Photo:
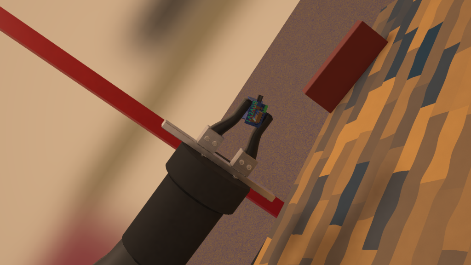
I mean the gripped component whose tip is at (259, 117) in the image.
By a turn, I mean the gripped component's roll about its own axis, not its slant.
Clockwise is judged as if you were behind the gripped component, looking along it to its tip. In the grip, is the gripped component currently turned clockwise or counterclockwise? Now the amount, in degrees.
clockwise, 16°
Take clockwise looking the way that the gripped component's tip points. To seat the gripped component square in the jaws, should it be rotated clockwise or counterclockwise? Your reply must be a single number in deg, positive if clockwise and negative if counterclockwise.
-16
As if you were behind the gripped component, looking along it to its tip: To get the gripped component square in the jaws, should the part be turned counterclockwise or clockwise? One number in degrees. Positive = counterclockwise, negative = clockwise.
16
